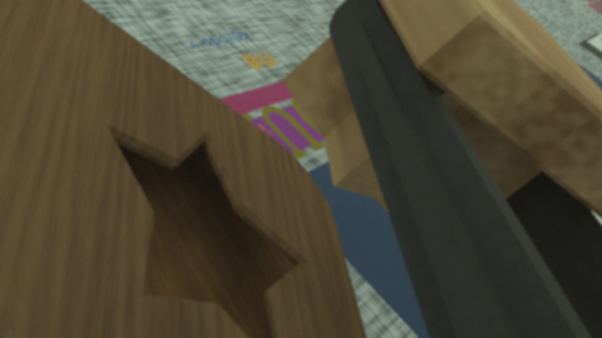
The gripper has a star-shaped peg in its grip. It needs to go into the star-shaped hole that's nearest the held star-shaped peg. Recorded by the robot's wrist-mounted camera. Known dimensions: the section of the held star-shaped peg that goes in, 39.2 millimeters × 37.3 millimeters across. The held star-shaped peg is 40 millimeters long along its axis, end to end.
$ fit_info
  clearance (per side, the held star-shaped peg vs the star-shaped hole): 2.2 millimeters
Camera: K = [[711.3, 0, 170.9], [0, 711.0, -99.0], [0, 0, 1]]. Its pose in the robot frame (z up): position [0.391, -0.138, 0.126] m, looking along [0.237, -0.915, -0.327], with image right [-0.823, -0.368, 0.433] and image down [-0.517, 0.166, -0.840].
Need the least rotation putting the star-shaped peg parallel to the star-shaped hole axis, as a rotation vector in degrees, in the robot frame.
[0, 0, 0]

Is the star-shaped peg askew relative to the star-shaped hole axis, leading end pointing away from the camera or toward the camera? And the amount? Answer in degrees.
0°

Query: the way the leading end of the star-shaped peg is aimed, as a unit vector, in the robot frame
[0.23, 0.11, -0.97]

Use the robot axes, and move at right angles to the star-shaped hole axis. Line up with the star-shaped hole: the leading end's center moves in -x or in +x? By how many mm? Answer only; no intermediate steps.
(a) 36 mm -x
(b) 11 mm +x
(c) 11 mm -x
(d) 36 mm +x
b

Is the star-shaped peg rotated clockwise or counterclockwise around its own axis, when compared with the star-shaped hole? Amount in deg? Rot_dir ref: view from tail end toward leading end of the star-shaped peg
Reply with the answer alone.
0°

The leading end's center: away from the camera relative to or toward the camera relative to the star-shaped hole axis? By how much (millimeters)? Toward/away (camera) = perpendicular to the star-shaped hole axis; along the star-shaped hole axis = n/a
away, 23 mm

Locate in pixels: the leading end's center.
(359, 154)

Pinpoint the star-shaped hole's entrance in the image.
(214, 231)

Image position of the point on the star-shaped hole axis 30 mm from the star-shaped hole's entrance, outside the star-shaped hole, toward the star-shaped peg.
(334, 127)

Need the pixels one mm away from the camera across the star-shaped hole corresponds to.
2.9

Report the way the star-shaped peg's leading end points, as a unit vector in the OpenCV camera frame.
[-0.65, 0.71, 0.28]

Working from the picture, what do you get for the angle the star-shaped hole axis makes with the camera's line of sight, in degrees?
59°

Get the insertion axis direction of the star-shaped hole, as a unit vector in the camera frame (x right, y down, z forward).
[-0.65, 0.71, 0.28]

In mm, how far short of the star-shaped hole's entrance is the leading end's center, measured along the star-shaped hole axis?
22 mm

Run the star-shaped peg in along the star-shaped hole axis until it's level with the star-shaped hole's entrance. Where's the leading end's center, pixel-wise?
(279, 221)

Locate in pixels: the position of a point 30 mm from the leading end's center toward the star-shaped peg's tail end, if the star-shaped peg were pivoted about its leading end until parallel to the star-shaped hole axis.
(477, 55)
